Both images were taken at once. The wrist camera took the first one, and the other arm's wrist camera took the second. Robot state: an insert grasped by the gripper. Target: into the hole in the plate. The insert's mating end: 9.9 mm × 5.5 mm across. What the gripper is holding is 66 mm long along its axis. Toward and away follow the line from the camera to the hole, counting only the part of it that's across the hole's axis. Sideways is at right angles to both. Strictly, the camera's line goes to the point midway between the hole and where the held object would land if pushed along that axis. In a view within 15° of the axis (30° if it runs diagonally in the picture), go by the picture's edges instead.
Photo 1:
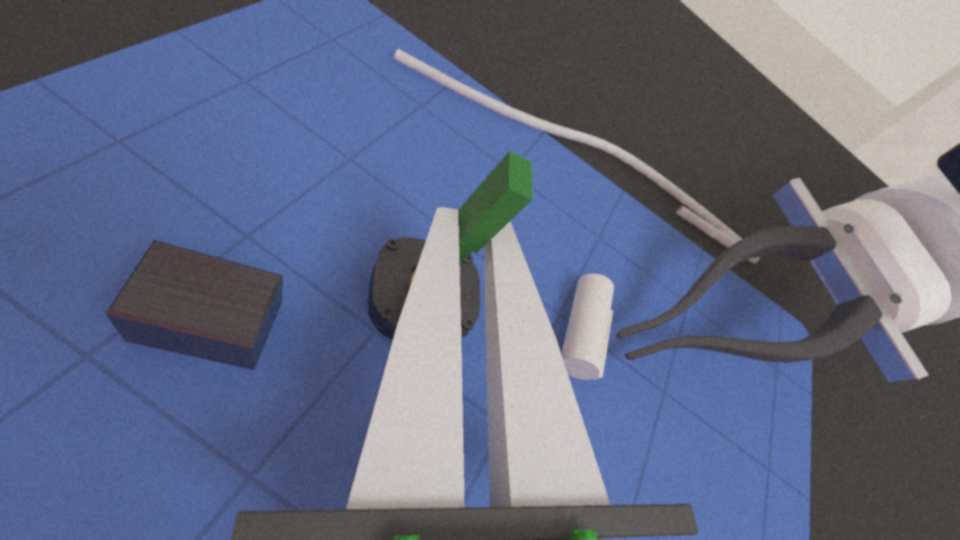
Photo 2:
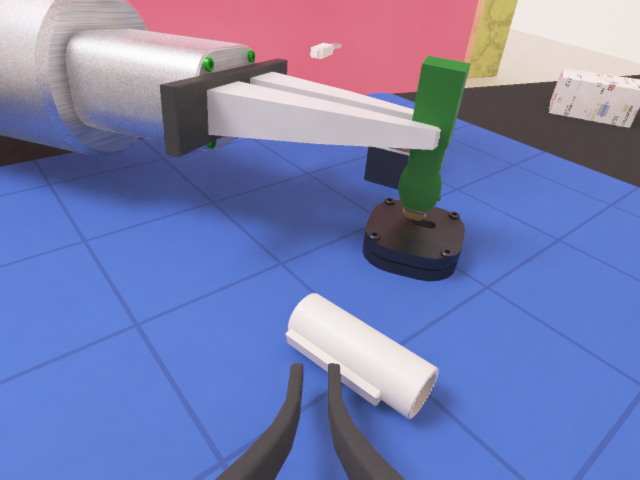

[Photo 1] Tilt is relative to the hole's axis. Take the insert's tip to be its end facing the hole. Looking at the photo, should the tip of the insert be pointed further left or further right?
It should be pointed further right.
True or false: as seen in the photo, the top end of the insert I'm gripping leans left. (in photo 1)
False
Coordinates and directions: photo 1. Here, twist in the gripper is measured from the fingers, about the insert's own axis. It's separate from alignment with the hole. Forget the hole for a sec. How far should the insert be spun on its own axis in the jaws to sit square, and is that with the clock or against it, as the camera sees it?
5 degrees against the clock
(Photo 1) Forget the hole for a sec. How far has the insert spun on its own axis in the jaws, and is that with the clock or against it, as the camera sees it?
5 degrees with the clock
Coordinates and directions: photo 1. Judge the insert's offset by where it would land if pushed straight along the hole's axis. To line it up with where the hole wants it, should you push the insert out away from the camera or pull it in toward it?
Push out
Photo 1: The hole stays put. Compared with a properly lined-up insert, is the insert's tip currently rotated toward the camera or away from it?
The tip is rotated 4° toward the camera.
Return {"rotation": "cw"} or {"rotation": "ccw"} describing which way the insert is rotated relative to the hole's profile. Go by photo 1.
{"rotation": "cw"}
